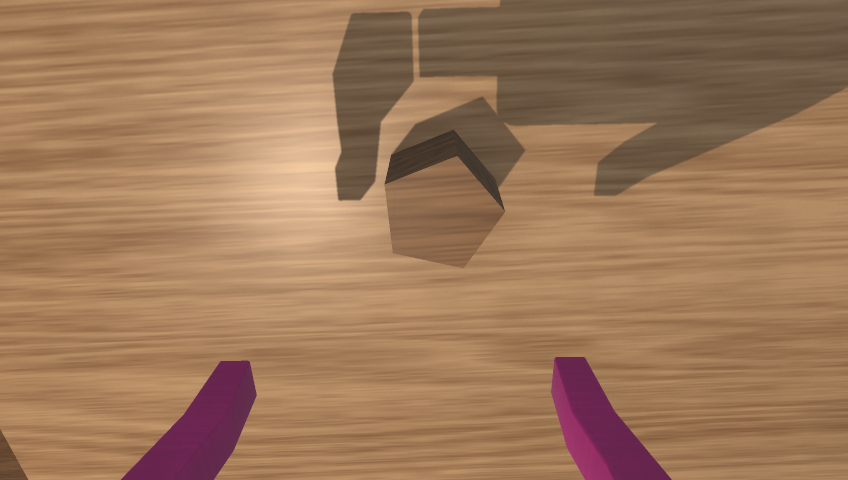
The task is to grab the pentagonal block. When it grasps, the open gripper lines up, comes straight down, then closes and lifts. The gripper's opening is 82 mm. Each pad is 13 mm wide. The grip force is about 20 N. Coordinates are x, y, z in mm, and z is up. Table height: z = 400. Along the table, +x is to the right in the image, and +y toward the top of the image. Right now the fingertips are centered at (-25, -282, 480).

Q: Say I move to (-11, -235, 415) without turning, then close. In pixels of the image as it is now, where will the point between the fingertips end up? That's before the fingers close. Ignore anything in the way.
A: (449, 141)

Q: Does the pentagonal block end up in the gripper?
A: No.
